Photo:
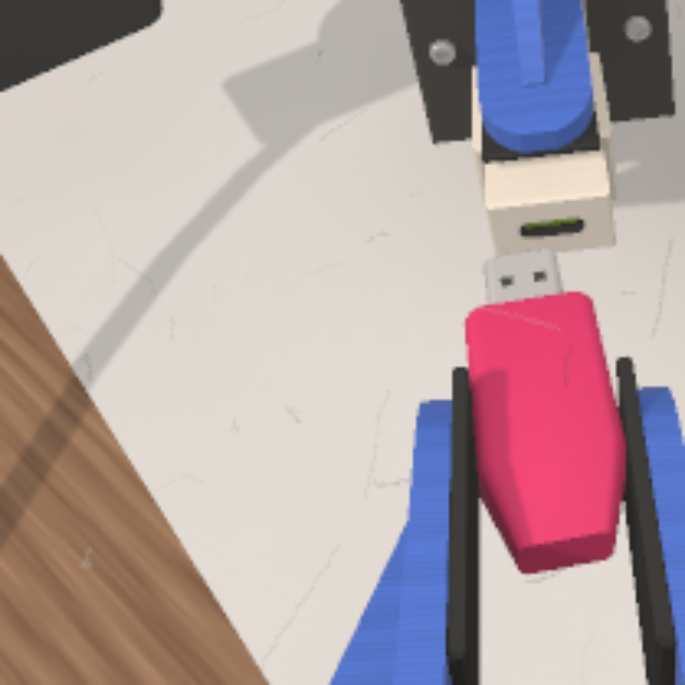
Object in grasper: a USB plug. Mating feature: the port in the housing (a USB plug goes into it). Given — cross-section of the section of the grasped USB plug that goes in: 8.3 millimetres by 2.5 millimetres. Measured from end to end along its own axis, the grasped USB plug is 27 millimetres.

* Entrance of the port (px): (551, 228)
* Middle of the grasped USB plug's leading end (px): (519, 258)
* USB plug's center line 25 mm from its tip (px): (561, 520)
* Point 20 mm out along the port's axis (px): (566, 392)
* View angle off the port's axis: 52 deg
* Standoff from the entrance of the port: 11.9 mm
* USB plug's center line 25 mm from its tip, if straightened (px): (532, 525)
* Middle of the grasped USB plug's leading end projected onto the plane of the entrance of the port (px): (515, 170)

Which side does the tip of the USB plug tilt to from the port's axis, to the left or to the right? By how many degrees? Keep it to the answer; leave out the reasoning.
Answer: Left, 6 deg

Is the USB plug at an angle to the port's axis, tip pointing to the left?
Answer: Yes

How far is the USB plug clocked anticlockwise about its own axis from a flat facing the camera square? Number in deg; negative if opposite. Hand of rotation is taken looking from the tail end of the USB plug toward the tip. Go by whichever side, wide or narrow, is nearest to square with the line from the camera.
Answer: -3

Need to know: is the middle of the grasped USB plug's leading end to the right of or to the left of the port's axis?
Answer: Left

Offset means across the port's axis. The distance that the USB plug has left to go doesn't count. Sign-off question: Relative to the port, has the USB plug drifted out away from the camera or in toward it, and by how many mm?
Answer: In toward the camera, 10.8 mm

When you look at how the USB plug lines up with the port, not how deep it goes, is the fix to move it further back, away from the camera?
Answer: Yes
